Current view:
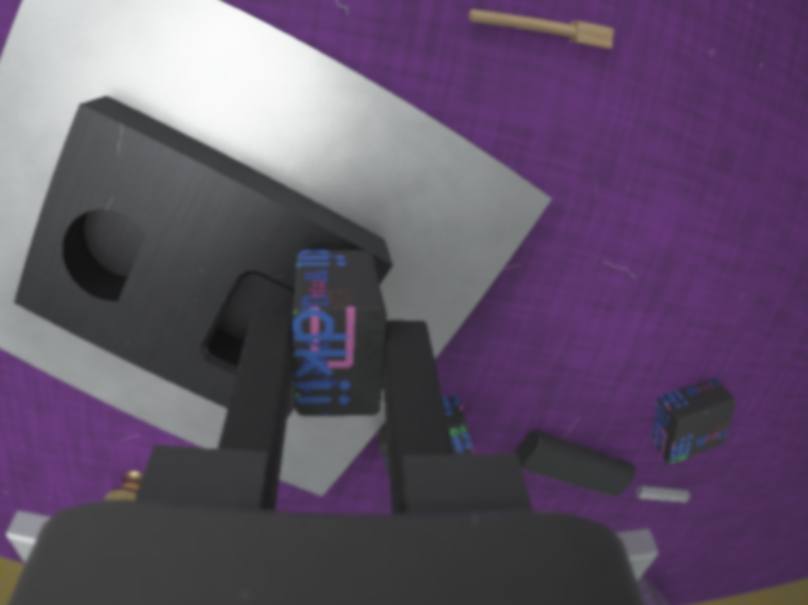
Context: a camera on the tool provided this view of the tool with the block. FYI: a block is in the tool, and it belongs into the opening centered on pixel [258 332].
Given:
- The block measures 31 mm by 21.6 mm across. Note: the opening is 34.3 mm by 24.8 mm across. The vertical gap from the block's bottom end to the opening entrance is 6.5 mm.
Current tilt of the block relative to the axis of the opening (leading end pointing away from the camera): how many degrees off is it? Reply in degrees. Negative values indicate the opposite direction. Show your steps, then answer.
If it were straight, the block would be seen about 27° from end-on
It's seen about 26° from end-on
Its back end leans 27 - 26 = 1° toward the camera, so its leading end points away from the camera
Answer: 1
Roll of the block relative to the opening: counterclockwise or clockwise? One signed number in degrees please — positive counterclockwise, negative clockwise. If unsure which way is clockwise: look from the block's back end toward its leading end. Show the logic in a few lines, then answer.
Across its leading end, its midline runs from (298, 299) to (370, 299)
Matched to the opening, that would run from (302, 282) to (365, 314)
So it's rolled about 30° counterclockwise
Answer: 30
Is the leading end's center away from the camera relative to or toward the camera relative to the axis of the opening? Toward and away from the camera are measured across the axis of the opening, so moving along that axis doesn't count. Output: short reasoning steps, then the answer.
Leading end at (334, 299), opening at (258, 332)
Gap along the axis ≈ 6.5 mm
Pushed straight in, it lands at (333, 289)
Its miss has a component of 48.6 px toward the camera
Scale that way ≈ 2.81 px/mm
Offset = 48.6 / 2.81 = 17.3 mm
Answer: toward
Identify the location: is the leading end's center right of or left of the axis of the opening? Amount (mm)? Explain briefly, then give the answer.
Leading end at (334, 299), opening at (258, 332)
Gap along the axis ≈ 6.5 mm
Pushed straight in, it lands at (333, 289)
Its miss has a component of 71.9 px right
Scale that way ≈ 3.19 px/mm
Offset = 71.9 / 3.19 = 22.5 mm
Answer: right, 22.5 mm
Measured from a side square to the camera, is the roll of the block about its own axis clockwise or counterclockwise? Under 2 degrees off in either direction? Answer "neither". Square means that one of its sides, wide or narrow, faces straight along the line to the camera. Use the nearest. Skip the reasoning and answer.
clockwise
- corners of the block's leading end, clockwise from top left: (297, 250), (372, 250), (368, 343), (298, 344)
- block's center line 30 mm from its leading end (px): (338, 352)
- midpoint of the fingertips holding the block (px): (338, 337)
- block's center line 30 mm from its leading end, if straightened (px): (337, 353)
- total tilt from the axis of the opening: 1 degree
